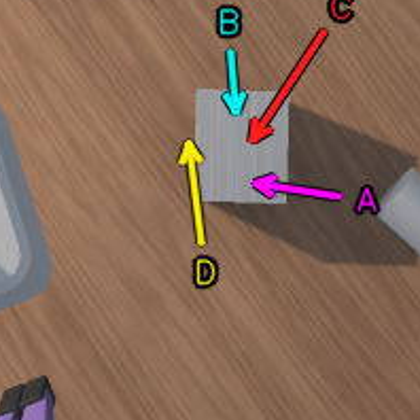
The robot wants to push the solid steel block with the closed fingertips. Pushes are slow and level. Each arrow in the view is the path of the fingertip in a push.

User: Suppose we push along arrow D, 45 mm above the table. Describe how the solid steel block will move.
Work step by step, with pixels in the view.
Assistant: The push goes from (201, 242) to (188, 143).
In the view, it goes mostly up.
The center of mass is at (238, 146).
The push's line passes left of the center of mass.
Pushing up, left of the center of mass, turns it clockwise.
Answer: It slides, and turns clockwise by about 40° (seen from above).
